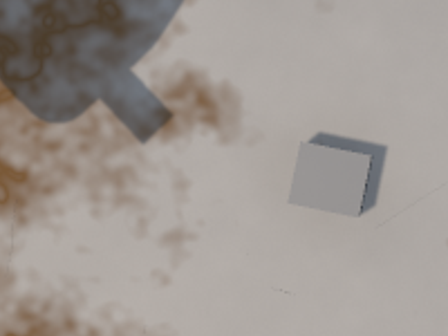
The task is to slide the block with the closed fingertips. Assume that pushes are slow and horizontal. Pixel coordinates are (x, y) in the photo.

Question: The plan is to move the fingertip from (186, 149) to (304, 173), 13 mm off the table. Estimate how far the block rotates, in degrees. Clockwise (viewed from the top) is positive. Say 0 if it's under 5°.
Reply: 0

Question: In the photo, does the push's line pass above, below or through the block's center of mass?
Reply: Through it

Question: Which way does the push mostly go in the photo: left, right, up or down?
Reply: right
